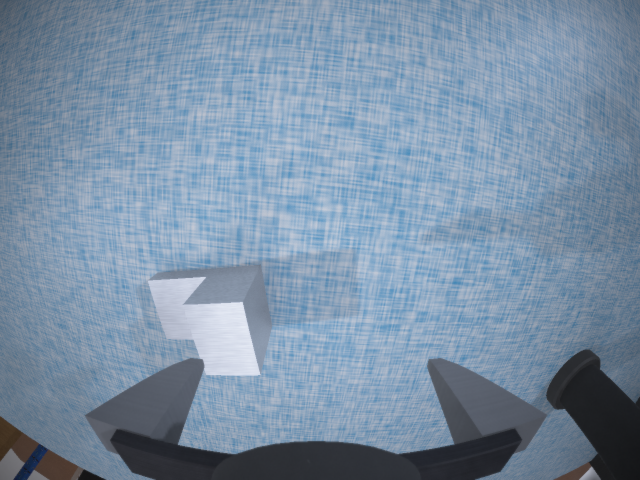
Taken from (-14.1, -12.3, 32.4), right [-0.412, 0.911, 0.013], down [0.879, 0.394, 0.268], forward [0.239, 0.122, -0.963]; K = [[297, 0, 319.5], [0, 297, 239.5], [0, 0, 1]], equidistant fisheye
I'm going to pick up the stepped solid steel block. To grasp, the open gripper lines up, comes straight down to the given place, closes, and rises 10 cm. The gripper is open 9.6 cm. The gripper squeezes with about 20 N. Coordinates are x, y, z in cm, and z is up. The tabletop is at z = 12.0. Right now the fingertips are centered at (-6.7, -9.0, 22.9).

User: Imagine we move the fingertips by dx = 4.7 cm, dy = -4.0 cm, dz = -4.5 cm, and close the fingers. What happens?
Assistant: The fingers miss it, and close on air.

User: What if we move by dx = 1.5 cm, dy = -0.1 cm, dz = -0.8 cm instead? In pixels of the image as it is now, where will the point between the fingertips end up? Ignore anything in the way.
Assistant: (300, 379)

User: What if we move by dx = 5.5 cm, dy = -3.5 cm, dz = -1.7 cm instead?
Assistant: (214, 392)
